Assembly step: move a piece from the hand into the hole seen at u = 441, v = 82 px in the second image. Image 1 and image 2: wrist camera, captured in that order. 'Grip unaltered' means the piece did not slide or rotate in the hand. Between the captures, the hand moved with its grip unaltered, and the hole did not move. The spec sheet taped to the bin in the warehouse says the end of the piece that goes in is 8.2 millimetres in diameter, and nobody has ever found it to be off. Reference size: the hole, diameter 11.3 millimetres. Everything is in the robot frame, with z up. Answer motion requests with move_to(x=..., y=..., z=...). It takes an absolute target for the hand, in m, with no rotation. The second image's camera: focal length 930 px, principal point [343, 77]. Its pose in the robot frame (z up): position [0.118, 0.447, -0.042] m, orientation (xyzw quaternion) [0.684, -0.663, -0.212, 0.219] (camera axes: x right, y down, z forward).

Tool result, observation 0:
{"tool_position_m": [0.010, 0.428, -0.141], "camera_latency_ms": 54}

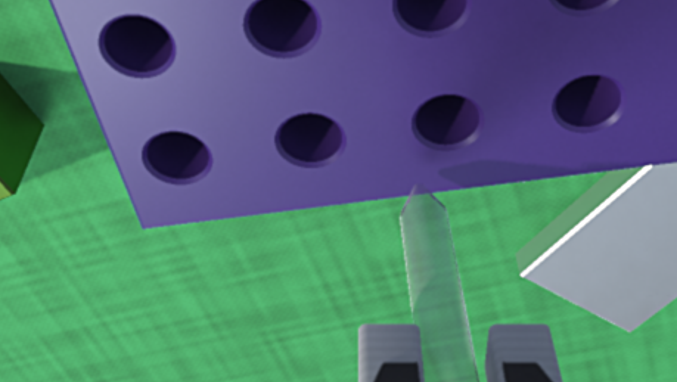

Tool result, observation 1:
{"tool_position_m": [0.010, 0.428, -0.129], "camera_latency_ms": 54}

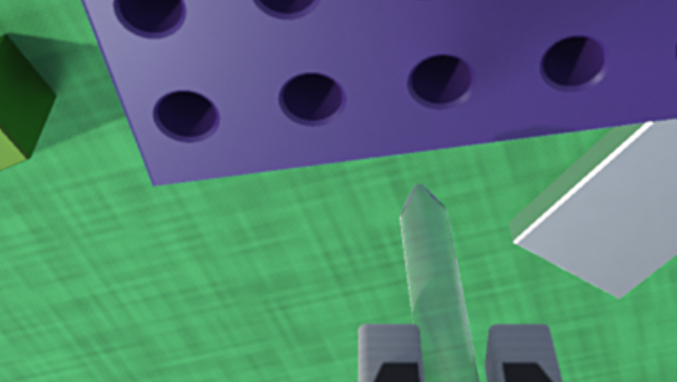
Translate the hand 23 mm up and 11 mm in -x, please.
move_to(x=-0.001, y=0.428, z=-0.106)
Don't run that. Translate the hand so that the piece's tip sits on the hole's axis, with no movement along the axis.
move_to(x=0.021, y=0.424, z=-0.129)
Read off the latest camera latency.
54 ms
